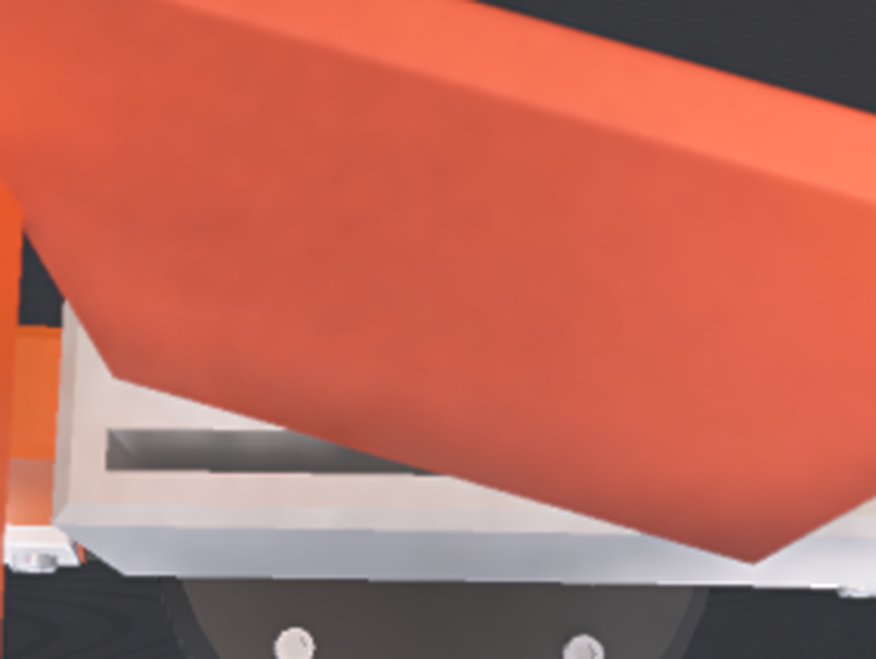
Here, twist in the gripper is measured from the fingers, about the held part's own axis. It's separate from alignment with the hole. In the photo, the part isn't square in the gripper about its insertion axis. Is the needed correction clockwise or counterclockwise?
Counterclockwise
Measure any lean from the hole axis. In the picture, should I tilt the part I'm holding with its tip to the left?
No
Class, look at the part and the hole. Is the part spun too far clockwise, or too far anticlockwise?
clockwise
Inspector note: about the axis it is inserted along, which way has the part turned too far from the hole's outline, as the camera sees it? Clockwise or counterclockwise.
clockwise
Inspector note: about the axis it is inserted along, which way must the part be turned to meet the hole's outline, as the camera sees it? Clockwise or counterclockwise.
counterclockwise
